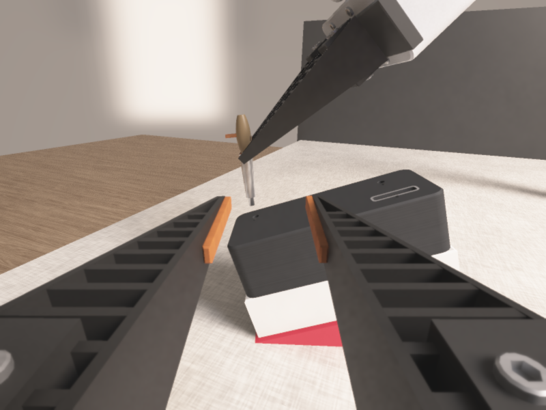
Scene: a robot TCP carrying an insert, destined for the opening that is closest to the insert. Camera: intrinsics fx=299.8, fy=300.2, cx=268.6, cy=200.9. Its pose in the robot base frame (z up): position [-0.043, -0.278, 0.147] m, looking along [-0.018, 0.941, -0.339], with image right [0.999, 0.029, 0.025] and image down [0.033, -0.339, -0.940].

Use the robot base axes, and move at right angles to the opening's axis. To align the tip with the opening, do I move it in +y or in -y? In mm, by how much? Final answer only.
-y, 2 mm
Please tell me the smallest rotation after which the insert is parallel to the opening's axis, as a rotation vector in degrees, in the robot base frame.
[2, -12, 1]
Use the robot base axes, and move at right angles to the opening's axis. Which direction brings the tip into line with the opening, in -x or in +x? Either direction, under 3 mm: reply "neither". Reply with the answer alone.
neither
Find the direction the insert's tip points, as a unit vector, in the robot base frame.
[0.12, -0.03, -0.99]
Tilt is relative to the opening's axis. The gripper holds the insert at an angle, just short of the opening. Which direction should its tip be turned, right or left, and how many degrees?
Right, 12 degrees
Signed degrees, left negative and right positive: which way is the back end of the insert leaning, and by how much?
+12°
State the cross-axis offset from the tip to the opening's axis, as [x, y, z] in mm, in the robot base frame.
[0.1, -1.9, 0.0]
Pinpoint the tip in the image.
(251, 205)
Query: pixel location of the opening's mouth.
(255, 216)
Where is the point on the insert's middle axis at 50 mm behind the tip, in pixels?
(242, 129)
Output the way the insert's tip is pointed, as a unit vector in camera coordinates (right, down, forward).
[0.10, 0.95, 0.31]
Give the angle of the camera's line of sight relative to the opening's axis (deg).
70°
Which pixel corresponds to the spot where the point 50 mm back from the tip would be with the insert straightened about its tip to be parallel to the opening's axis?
(226, 132)
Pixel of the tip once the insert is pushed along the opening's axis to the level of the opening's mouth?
(255, 215)
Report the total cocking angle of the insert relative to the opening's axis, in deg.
12°
